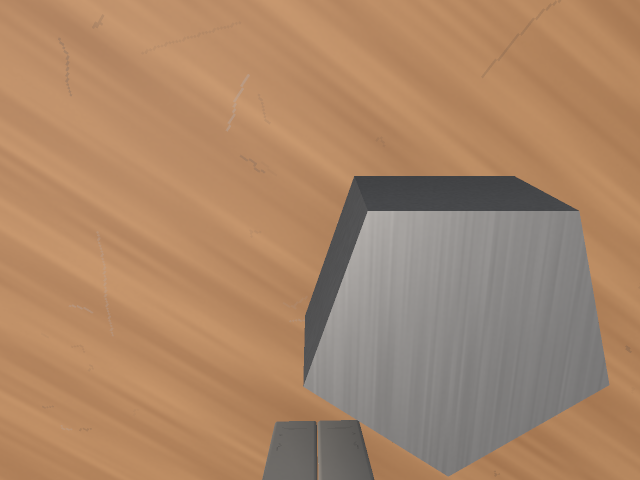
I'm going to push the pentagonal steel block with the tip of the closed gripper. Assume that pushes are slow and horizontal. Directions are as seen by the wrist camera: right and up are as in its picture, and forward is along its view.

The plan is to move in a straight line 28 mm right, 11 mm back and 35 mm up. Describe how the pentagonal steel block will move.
It slides, and turns counterclockwise by about 40° (seen from above).
